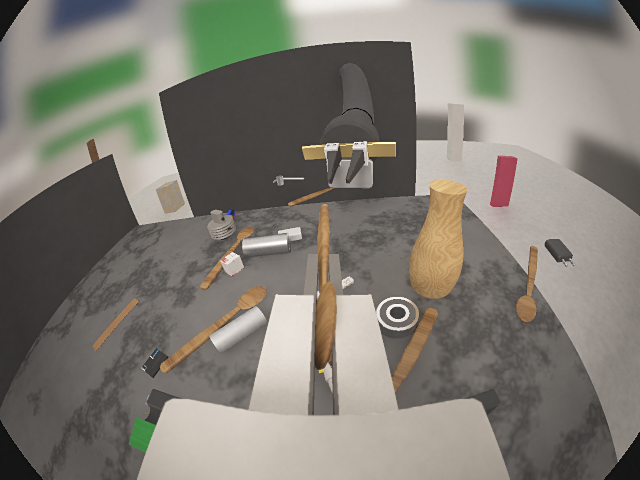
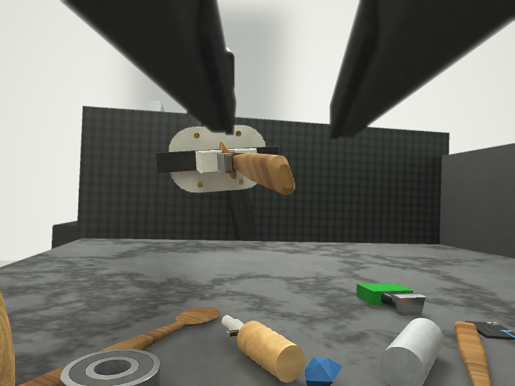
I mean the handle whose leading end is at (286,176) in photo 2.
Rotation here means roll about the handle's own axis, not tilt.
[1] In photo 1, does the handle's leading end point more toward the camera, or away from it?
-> Away

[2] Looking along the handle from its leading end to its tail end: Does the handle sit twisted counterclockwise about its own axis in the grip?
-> Yes

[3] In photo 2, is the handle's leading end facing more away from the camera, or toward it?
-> Toward
